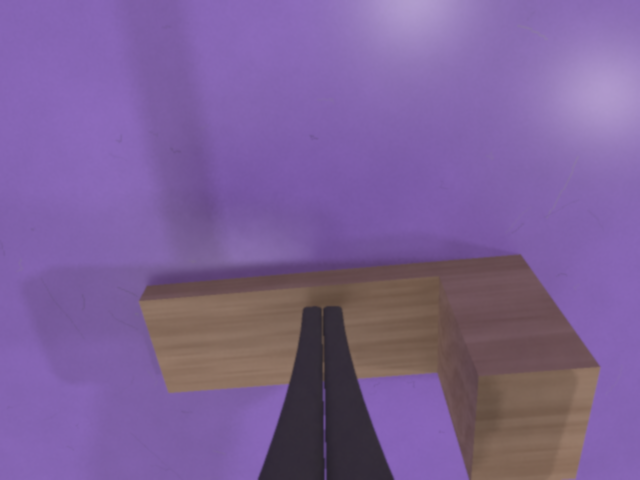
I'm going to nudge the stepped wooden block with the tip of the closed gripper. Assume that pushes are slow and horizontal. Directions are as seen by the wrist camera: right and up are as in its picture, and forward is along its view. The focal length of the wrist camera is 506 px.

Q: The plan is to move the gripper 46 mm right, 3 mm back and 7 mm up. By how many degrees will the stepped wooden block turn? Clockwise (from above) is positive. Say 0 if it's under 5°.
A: 6

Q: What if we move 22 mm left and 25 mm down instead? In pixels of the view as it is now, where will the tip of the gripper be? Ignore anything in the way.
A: (252, 397)
